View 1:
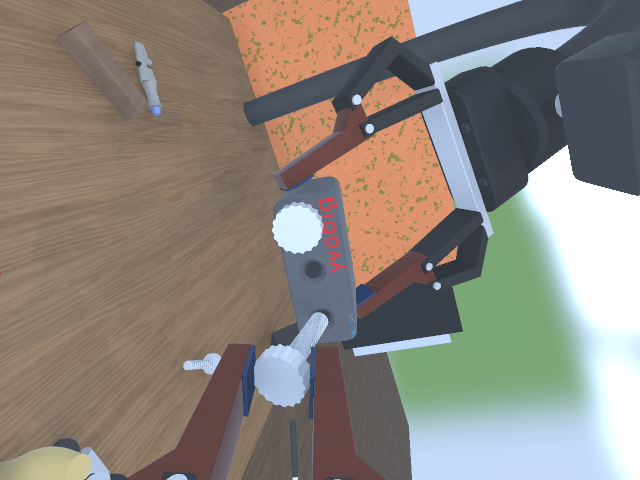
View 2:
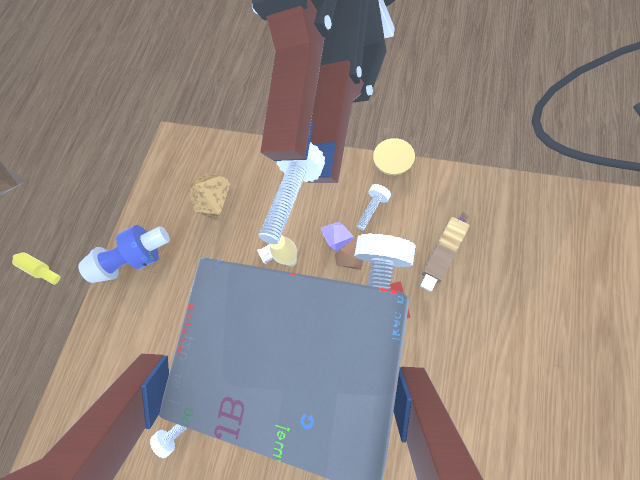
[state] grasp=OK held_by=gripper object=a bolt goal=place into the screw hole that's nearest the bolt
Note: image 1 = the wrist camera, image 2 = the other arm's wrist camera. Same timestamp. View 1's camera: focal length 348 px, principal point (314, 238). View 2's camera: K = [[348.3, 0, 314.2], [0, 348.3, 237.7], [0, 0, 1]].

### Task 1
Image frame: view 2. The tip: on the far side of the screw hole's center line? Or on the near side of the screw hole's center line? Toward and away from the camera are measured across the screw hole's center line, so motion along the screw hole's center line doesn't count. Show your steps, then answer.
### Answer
View 2: tip at (268, 239), screw hole at (246, 268)
View 1: tip at (319, 320), screw hole at (322, 319)
Let g be the gap along the axis, d the offset away from view 2's camera, and s the offset to the right in view 2
s ≈ 5.2 mm
In view 2 it looks 11.9 mm out along the axis: 1.0 g - 0.07 d = 11.9
In view 1 it looks -0.9 mm across the axis (right is positive): -0.71 d - 0.7 s = -0.9
Solving: g = 11.6 mm, d = -3.9 mm
Final answer: Near side
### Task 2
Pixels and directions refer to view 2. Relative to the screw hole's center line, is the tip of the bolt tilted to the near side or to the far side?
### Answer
Near side
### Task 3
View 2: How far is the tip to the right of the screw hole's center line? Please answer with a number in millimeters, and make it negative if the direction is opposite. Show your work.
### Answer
Tip at (268, 239), screw hole at (246, 268)
Gap along the axis ≈ 11.6 mm
Pushed straight in, it lands at (261, 270)
Its miss has a component of 14.5 px right
Scale that way ≈ 2.77 px/mm
Offset = 14.5 / 2.77 = 5.2 mm
Final answer: 5.2
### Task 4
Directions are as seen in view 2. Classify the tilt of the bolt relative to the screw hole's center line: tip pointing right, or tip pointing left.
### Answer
Left
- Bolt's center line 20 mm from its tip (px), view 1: (301, 346)
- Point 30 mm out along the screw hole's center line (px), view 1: (316, 360)
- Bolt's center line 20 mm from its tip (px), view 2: (286, 195)
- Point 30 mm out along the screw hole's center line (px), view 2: (264, 192)
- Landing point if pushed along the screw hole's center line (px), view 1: (322, 306)
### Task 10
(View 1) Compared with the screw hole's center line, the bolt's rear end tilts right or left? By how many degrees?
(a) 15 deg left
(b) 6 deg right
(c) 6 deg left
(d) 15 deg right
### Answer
a
